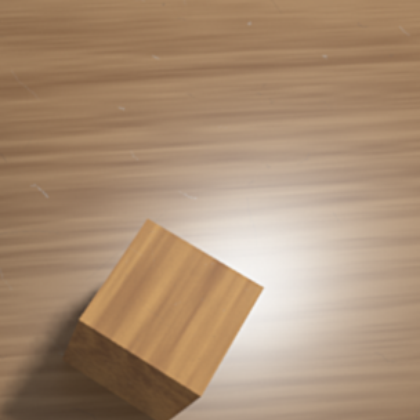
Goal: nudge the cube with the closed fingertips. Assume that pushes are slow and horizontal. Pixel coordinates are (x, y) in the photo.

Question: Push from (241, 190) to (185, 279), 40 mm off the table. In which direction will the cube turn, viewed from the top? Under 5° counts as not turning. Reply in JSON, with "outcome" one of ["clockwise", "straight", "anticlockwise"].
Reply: {"outcome": "straight"}
